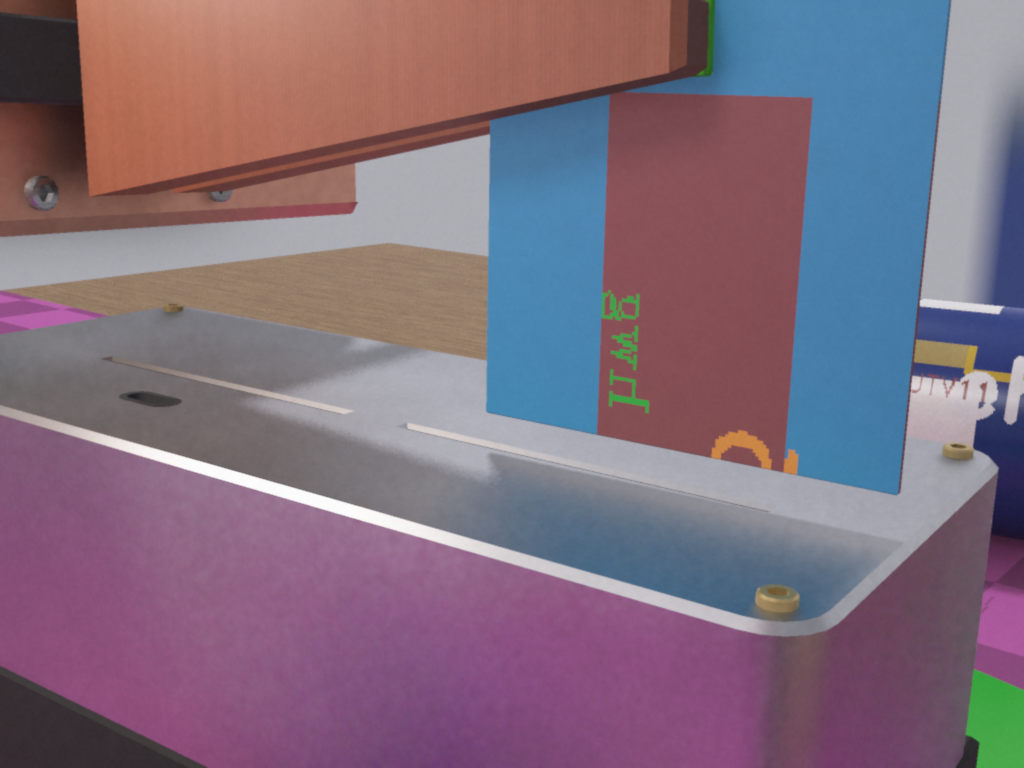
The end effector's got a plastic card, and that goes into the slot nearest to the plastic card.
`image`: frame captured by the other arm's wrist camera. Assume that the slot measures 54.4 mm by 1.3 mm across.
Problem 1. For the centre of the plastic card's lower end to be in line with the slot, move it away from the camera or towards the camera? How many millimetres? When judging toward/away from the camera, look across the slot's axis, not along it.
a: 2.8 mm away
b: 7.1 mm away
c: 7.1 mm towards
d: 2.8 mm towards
b
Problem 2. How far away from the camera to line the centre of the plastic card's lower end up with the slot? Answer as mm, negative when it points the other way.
7.1
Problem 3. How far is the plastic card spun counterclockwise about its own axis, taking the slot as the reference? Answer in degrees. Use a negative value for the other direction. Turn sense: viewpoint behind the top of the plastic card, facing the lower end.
2
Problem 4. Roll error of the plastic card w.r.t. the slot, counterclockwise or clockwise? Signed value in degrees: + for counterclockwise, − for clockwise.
2
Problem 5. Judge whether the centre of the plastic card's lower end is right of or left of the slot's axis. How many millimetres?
12.8 mm right
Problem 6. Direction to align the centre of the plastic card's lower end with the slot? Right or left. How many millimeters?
12.8 mm left
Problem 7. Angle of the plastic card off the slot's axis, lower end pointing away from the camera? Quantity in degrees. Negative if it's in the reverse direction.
1
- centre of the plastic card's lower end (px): (673, 449)
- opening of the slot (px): (568, 462)
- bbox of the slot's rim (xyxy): [407, 425, 762, 507]
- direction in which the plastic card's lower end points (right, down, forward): [-0.02, 0.97, 0.25]
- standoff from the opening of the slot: 4.6 mm
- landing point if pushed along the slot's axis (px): (671, 485)
